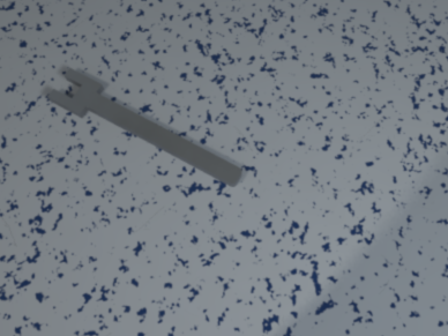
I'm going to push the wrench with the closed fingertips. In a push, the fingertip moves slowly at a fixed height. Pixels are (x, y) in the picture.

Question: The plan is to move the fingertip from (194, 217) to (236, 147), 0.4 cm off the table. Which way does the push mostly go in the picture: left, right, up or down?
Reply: up

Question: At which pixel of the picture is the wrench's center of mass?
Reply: (137, 125)

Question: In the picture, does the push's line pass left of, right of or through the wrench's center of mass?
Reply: Right of it

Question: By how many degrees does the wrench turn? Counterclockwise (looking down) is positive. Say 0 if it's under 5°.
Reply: 19
